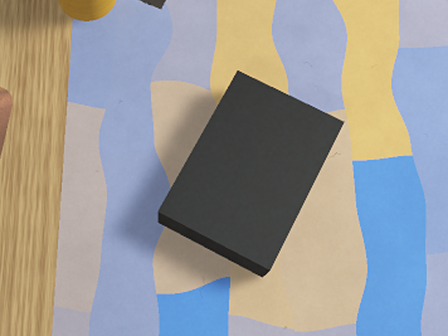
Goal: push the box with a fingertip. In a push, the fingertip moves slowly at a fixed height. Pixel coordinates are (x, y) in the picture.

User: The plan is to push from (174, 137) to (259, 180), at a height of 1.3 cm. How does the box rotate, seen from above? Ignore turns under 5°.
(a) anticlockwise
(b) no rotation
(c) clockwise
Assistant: b
